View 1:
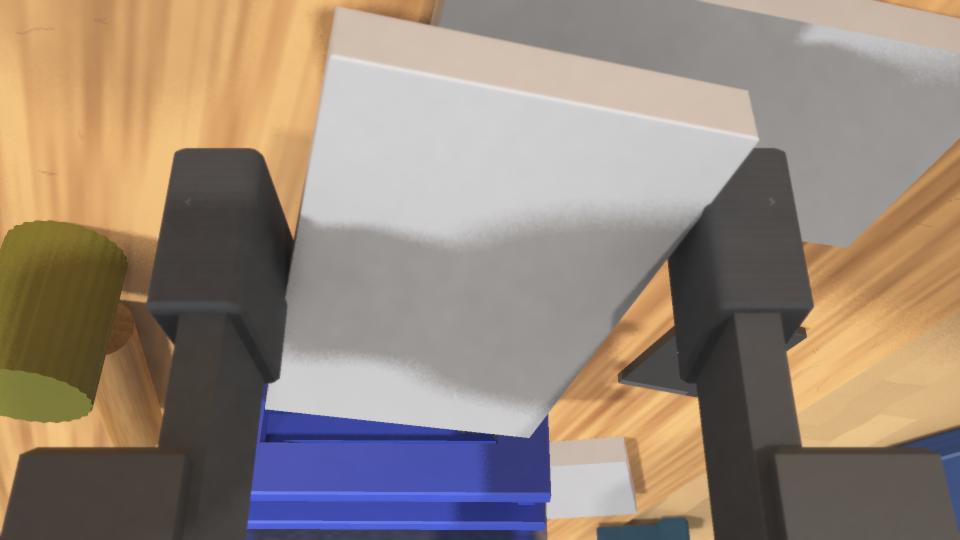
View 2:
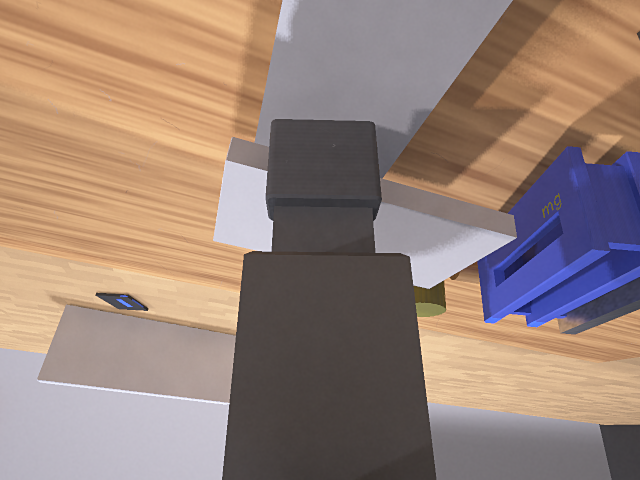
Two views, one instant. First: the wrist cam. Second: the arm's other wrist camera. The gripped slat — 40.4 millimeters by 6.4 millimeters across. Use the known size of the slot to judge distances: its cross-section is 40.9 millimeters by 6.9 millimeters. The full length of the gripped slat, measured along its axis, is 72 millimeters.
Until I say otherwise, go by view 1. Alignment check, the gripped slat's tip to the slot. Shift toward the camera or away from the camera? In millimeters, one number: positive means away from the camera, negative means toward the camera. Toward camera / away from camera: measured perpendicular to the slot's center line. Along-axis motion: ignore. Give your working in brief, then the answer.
View 1: tip at (401, 405), slot at (379, 424)
View 2: tip at (466, 257), slot at (522, 254)
Let g be the gap along the axis, d the offset away from view 1's camera, and s the offset to the right in view 1
s ≈ 4.1 mm
In view 1 it looks 2.0 mm out along the axis: 0.4 g + 0.91 d - 0.03 s = 2.0
In view 2 it looks 14.6 mm out along the axis: 0.89 g + 0.3 d - 0.34 s = 14.6
Solving: g = 20.2 mm, d = -6.5 mm
Final answer: 6.5
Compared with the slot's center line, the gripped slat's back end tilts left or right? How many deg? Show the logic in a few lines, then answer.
Tip at (401, 405)
50 mm back along its center line: (490, 212)
If it were straight, that would be at (369, 211)
The difference has a component of 119.4 px right
At about 9.19 px/mm, that's 119.4 / 9.19 = 13.0 mm
Its back end leans asin(13.0 / 50) = 15° that way, so its tip points left
Final answer: right, 15°
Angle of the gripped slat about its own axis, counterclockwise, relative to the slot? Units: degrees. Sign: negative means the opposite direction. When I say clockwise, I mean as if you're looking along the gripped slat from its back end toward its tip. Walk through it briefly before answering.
Across its tip, its midline runs from (267, 389) to (528, 419)
Matched to the slot, that would run from (267, 389) to (528, 420)
So it's rolled about 0°
Final answer: 0
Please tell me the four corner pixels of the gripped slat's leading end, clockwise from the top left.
(270, 370), (527, 400), (528, 438), (264, 409)
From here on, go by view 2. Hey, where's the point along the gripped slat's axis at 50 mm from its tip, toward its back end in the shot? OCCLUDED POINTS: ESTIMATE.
(302, 216)
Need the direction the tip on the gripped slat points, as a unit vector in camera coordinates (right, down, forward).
[0.95, 0.23, 0.21]
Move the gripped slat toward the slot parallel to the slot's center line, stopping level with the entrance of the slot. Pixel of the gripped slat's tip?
(535, 263)
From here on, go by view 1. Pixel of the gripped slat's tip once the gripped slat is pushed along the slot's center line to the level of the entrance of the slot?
(410, 454)
